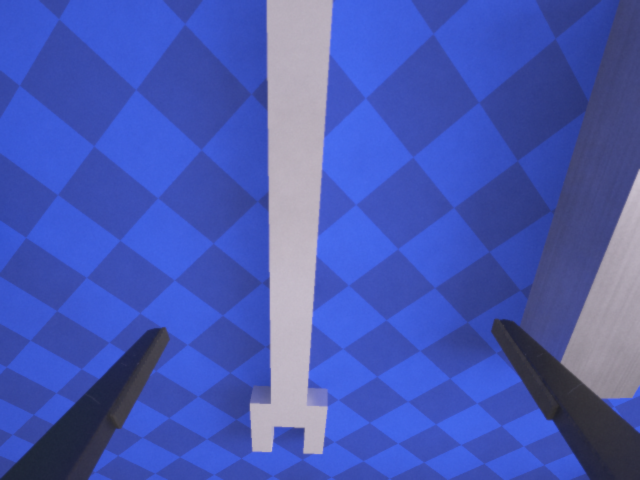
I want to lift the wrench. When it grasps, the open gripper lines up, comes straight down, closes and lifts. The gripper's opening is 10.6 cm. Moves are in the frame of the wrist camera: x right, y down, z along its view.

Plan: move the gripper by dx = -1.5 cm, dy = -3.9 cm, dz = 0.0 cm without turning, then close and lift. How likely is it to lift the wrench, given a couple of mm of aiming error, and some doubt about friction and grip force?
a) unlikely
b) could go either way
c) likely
b
